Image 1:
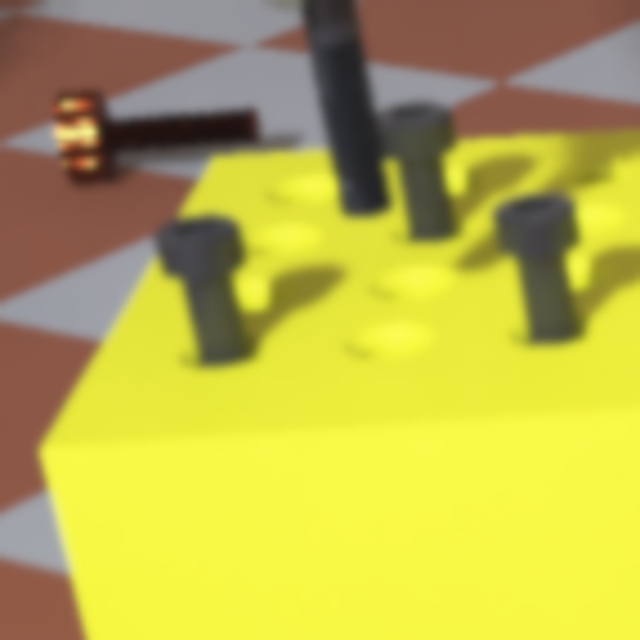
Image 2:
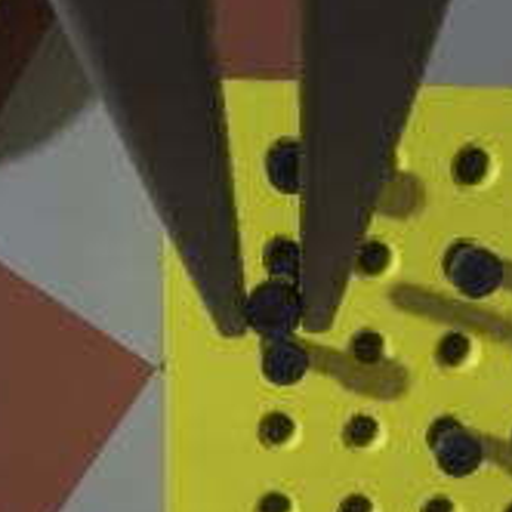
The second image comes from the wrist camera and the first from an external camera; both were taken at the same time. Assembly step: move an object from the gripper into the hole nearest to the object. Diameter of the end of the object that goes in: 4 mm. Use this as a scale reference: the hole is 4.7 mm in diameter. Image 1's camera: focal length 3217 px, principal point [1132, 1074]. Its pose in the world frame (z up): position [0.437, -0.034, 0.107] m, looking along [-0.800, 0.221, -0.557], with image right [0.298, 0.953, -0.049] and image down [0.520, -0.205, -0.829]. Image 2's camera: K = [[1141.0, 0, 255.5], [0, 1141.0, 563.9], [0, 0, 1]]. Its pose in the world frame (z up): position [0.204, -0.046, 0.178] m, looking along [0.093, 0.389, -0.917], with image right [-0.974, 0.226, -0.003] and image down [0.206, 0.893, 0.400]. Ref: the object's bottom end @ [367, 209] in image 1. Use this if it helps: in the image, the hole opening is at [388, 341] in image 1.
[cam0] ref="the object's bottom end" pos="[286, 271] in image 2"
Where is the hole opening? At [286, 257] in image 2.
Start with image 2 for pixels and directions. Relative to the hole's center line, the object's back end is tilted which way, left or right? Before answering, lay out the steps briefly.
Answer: Leading end at [286, 271]
20 mm back along its center line: [276, 303]
If it were straight, that would be at [291, 302]
The difference has a component of 15.0 px left
At about 9.2 px/mm, that's 15.0 / 9.2 = 1.6 mm
Its back end leans asin(1.6 / 20) = 5° that way, so its leading end points right
Answer: Left

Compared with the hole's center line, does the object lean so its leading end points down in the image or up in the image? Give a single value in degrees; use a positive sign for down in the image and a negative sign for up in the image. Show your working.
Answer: Leading end at [286, 271]
20 mm back along its center line: [276, 303]
If it were straight, that would be at [291, 302]
The difference has a component of 1.7 px down in the image
At about 9.28 px/mm, that's 1.7 / 9.28 = 0.2 mm
Its back end leans asin(0.2 / 20) = 1° that way, so its leading end points up in the image
Answer: -1

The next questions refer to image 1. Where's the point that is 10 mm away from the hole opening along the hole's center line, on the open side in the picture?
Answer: [363, 206]

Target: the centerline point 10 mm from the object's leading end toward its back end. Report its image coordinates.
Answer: [341, 71]

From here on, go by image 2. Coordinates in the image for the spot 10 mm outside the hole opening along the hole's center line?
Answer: [287, 269]

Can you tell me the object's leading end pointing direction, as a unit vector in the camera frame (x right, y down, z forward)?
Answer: [0.08, -0.41, 0.91]

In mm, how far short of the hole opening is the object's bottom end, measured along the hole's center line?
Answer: 9.8 mm

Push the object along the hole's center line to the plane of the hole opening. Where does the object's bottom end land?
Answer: [285, 259]

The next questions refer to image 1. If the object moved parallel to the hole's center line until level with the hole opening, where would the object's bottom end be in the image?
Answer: [392, 341]
